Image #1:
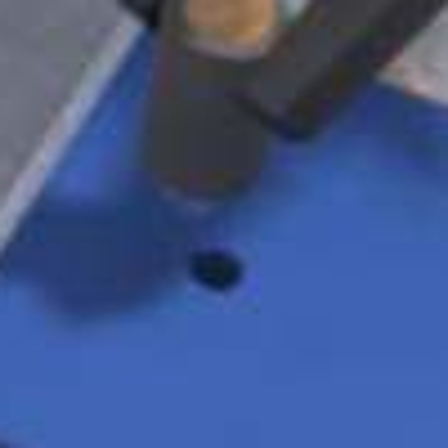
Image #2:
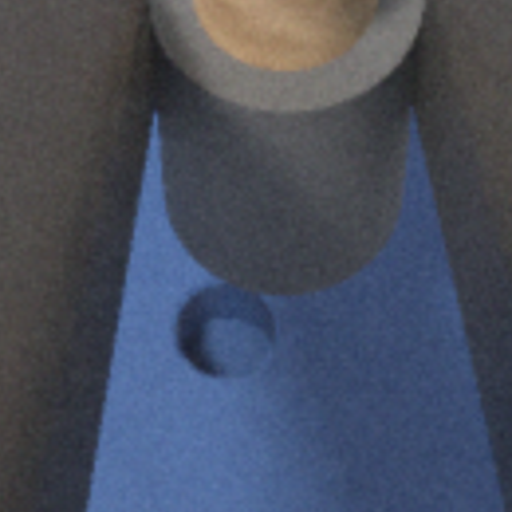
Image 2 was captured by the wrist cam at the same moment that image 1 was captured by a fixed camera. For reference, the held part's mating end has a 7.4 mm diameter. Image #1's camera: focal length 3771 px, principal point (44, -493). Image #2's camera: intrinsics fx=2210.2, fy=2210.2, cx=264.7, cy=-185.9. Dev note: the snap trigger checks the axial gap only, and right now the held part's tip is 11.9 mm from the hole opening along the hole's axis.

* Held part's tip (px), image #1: (192, 194)
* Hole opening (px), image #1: (215, 268)
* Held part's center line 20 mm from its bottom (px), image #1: (214, 84)
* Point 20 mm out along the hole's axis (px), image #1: (236, 161)
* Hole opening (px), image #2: (225, 327)
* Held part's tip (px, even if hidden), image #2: (282, 227)
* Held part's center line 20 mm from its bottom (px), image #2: (284, 91)
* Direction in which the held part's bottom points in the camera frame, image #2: [0.00, 0.60, 0.80]
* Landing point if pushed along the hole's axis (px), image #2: (281, 296)
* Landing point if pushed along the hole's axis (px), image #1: (180, 257)

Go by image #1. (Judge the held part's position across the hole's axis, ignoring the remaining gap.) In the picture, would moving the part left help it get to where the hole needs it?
No

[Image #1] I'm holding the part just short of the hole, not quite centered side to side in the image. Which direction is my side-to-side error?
Leftward.

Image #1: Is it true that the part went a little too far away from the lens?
Yes

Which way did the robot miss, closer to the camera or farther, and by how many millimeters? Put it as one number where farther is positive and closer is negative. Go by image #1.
+0.7 mm

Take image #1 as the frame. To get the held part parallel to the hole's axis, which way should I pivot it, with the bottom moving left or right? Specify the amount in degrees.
0.0 degrees
